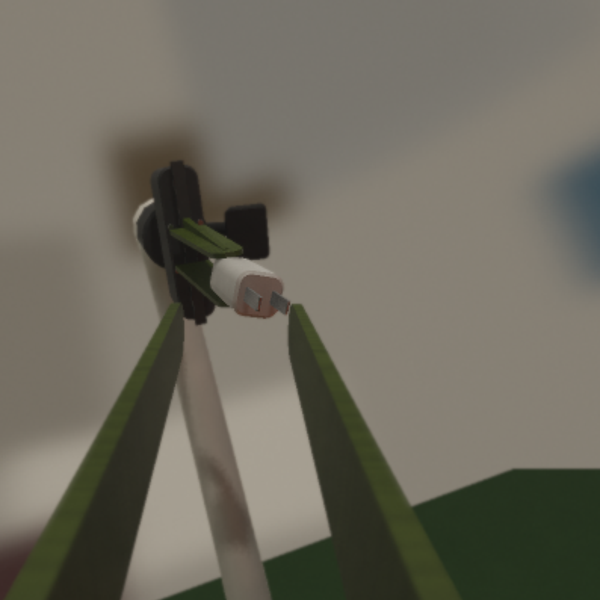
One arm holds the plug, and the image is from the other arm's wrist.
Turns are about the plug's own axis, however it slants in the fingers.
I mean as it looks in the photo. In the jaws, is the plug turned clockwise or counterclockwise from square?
clockwise
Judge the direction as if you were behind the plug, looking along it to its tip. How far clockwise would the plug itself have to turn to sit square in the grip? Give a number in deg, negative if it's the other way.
+19
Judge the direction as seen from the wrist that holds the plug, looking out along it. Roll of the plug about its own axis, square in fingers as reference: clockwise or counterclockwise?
counterclockwise
